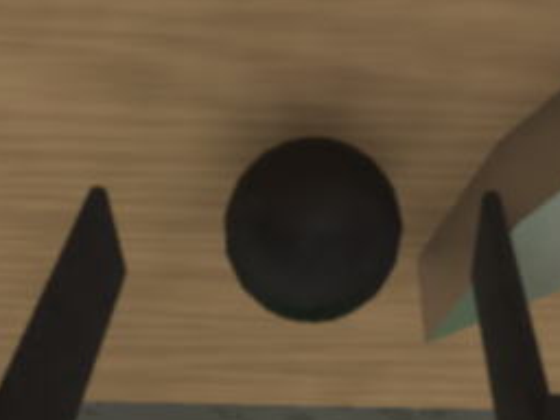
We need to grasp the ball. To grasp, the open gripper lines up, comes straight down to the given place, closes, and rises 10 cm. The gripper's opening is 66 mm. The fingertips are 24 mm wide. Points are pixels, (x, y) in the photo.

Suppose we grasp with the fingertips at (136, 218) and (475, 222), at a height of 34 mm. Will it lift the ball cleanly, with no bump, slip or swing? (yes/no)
no
